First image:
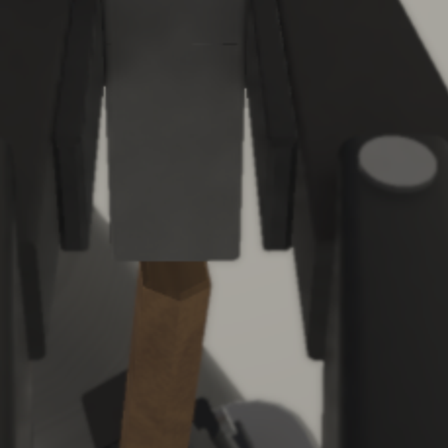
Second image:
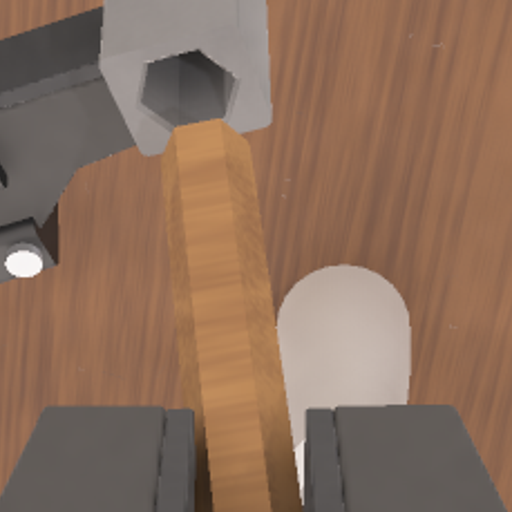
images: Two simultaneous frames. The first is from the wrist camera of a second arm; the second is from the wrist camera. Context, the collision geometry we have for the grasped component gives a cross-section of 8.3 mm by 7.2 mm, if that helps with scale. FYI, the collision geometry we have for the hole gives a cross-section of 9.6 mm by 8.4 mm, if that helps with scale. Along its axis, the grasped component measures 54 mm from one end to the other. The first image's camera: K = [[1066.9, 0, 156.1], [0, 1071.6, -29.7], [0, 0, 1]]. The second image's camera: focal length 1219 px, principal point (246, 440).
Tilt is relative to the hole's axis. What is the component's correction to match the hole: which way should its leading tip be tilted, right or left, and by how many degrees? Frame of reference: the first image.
Left, 6 degrees
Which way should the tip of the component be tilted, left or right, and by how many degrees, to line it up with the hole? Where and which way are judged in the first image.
Left, 6 degrees
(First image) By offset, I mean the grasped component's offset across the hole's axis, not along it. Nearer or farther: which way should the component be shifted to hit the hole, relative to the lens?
Nearer
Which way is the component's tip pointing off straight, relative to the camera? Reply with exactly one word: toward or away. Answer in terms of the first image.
toward
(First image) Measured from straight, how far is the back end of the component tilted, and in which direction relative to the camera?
4°, away from the camera
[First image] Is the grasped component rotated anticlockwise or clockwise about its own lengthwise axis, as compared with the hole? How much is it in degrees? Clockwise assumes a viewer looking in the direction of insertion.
7 degrees clockwise
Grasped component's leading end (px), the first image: (176, 267)
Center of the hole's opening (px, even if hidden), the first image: (175, 214)
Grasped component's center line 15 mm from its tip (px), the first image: (163, 367)
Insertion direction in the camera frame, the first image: [-0.01, -0.90, -0.43]
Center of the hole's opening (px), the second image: (187, 93)
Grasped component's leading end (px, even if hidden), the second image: (204, 146)
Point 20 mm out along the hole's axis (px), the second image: (185, 244)
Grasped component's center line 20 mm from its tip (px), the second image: (225, 321)
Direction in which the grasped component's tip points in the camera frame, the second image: [-0.10, -0.85, 0.52]
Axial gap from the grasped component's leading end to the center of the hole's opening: 8.2 mm
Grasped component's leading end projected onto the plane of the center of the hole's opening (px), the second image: (204, 88)
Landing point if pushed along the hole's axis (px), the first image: (175, 203)
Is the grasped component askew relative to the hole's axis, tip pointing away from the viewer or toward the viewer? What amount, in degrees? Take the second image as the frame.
4 degrees toward
